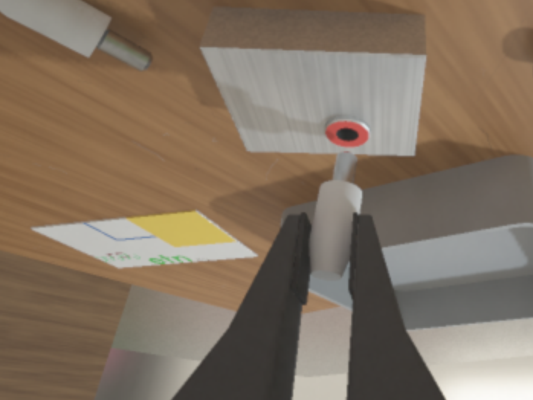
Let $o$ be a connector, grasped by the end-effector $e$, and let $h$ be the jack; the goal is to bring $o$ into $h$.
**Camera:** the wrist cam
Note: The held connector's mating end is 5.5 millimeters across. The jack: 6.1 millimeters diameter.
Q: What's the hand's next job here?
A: Swing the connector's back end 4.5 degrees right, pivoting on its tip. Shift the connector 2.4 mm to the near side. Then push it straight in.

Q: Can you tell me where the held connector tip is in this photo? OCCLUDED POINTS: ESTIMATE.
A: (347, 155)

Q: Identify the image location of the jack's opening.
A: (347, 134)

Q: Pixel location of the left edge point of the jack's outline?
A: (335, 133)

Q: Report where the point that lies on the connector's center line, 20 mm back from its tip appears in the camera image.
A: (335, 223)

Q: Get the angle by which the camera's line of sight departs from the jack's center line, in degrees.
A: 53.2

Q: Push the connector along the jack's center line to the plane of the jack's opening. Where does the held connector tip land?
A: (348, 140)
